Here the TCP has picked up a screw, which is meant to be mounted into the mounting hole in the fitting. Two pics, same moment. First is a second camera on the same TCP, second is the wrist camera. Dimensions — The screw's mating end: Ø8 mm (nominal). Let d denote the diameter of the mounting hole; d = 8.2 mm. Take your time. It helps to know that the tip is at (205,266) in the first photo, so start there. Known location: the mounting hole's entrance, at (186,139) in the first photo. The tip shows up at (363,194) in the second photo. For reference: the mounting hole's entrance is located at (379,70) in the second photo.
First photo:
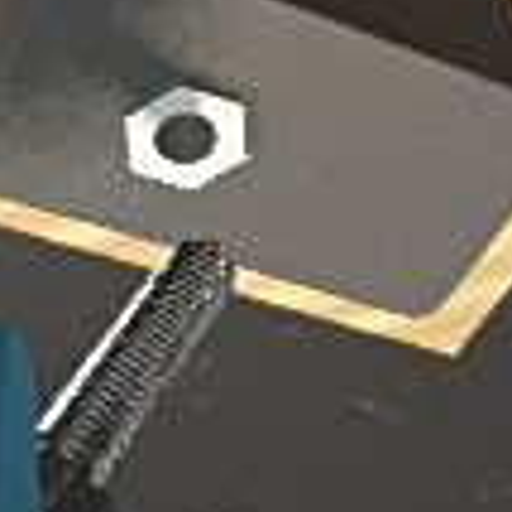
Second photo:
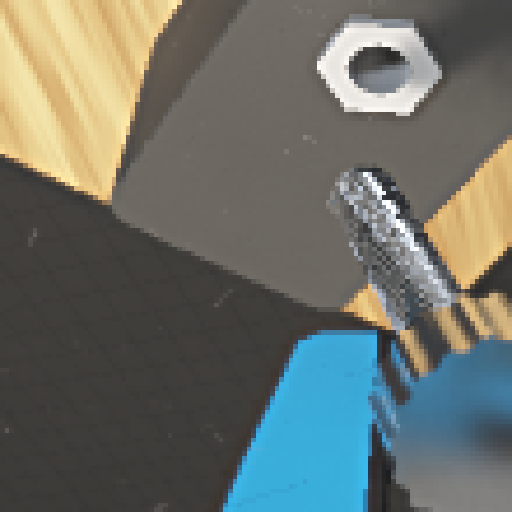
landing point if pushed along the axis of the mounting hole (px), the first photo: (192,141)
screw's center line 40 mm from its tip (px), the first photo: (57,476)
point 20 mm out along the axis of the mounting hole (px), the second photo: (368,178)
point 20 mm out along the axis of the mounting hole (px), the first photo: (198,251)
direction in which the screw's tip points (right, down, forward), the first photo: [0.41, -0.51, 0.76]
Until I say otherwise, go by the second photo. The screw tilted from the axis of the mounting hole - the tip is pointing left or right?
left
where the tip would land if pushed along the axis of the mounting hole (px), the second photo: (375,74)
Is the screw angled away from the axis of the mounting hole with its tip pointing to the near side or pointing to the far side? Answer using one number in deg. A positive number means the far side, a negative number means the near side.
24
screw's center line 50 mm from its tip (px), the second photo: (486,410)
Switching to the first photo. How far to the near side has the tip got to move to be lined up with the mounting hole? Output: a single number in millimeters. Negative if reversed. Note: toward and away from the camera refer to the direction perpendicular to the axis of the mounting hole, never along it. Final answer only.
0
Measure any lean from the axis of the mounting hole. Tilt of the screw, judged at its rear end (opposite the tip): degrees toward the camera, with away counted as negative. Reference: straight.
16°
